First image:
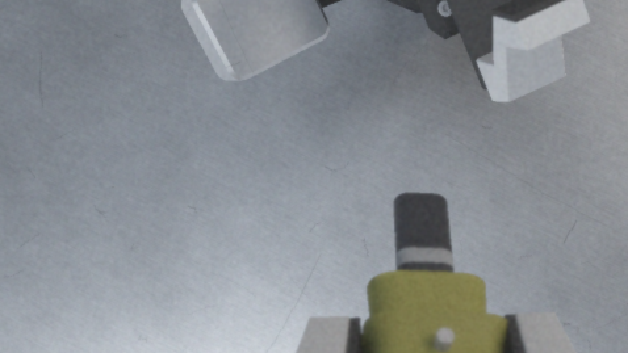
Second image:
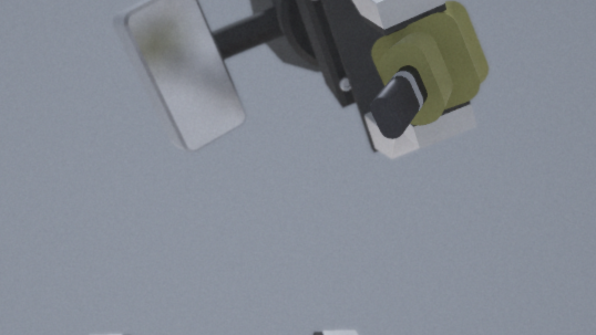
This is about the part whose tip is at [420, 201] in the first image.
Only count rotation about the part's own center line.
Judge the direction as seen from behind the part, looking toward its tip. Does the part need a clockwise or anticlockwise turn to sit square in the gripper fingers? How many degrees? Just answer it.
anticlockwise, 8°
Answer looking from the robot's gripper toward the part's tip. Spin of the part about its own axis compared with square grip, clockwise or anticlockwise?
clockwise
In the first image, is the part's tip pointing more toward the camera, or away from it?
away
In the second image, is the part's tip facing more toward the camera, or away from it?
toward
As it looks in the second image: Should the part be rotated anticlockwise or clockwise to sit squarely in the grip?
clockwise
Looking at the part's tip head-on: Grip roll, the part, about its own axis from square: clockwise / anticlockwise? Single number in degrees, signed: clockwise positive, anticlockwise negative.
-8
